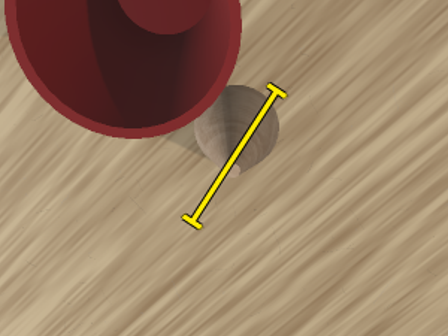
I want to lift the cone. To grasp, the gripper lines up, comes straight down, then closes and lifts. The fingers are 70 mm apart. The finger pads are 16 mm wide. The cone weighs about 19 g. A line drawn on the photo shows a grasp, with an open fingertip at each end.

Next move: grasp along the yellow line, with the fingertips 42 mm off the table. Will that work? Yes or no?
Yes
